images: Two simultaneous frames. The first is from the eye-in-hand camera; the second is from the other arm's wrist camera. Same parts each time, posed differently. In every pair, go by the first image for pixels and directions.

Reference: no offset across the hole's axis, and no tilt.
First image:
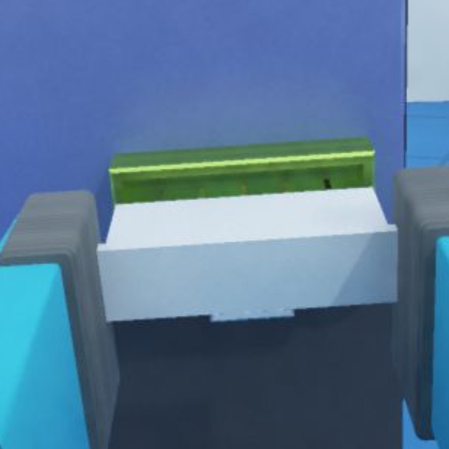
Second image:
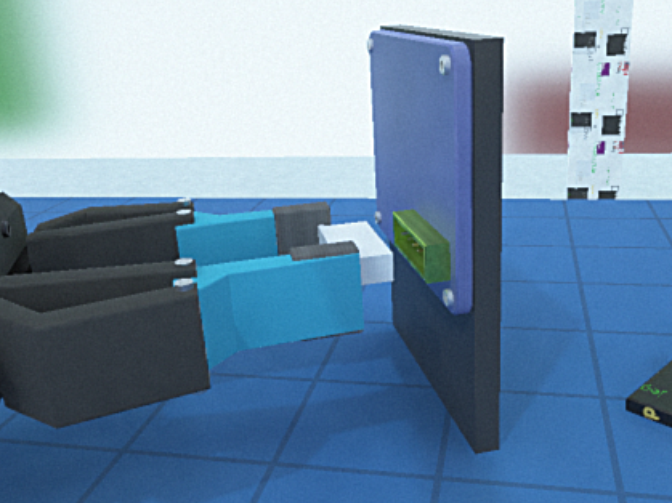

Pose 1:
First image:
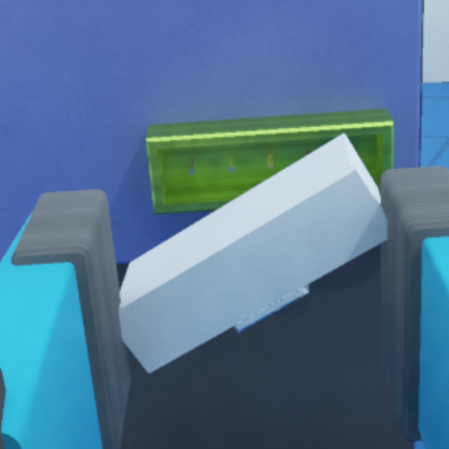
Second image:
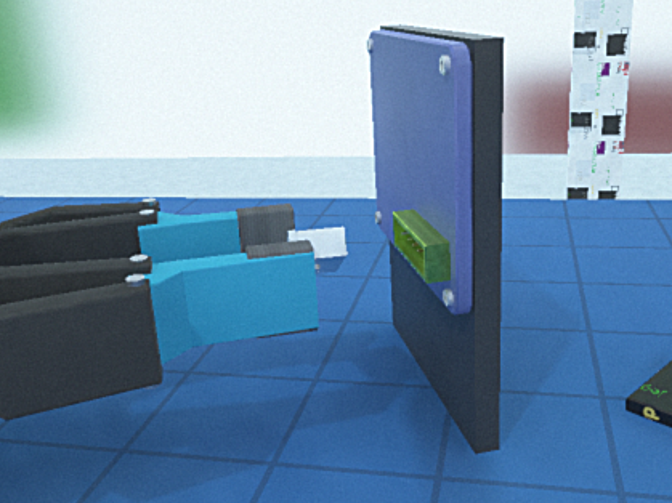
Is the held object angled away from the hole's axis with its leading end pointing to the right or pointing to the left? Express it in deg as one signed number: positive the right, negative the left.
3.4
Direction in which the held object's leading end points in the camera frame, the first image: [0.03, -0.47, 0.88]

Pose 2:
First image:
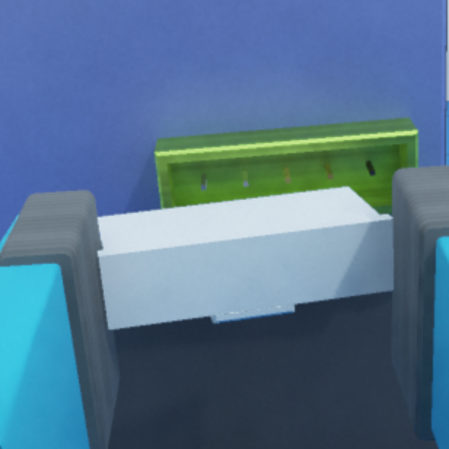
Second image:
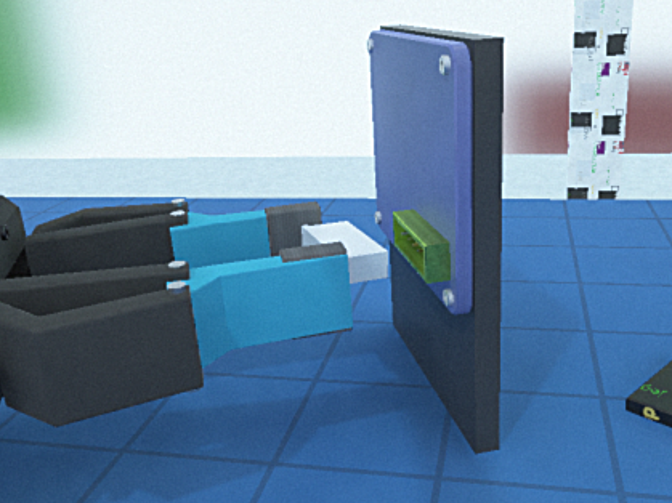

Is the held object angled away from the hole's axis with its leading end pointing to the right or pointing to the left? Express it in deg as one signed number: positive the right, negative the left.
-10.1
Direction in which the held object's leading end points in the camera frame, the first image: [-0.20, -0.40, 0.90]

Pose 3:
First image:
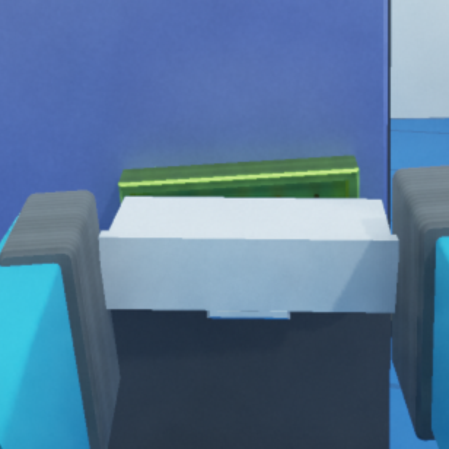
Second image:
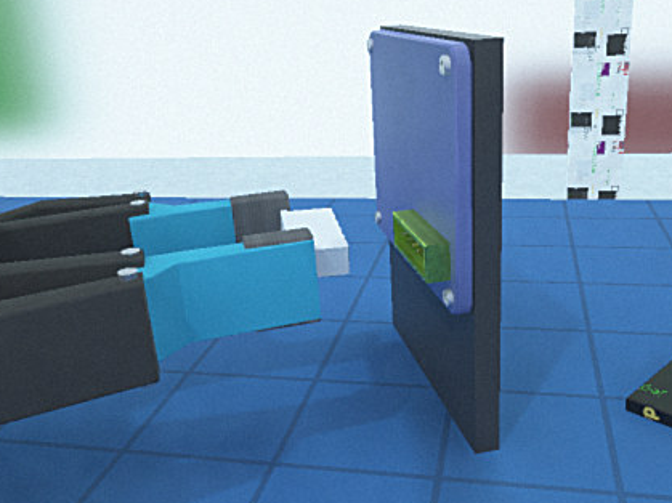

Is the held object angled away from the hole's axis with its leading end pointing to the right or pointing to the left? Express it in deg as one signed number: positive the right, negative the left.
2.2
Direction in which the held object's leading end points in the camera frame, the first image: [0.03, -0.44, 0.90]

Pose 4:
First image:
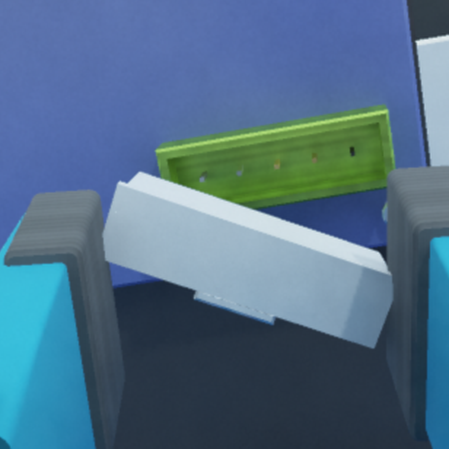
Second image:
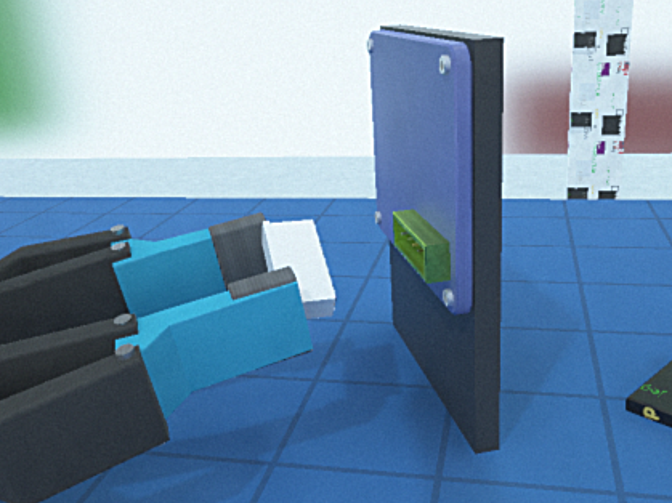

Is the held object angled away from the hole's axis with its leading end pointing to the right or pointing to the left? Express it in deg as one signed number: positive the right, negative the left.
-3.1
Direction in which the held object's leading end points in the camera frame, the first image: [0.01, -0.28, 0.96]

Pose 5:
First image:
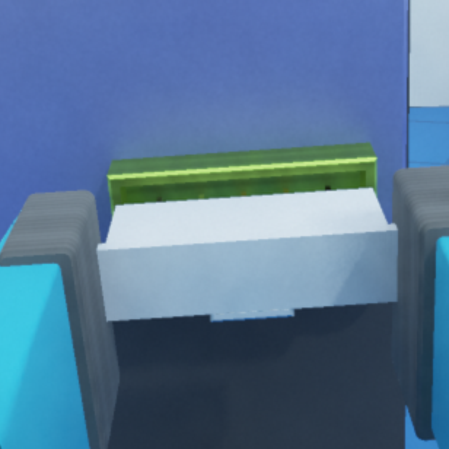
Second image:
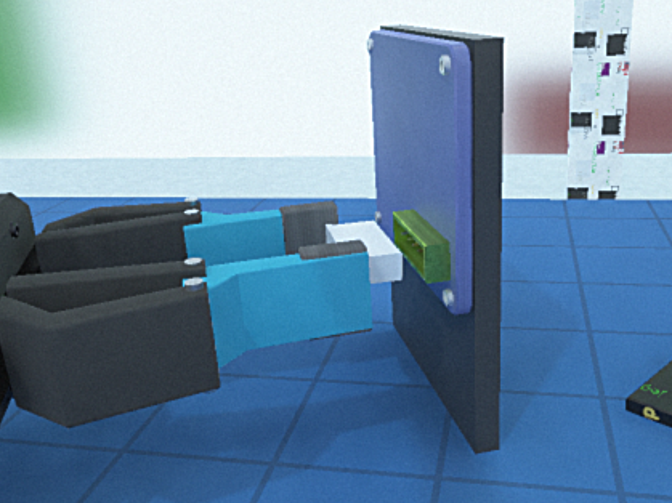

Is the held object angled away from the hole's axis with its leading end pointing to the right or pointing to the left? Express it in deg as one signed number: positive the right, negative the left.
0.0
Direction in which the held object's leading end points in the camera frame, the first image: [-0.03, -0.46, 0.89]
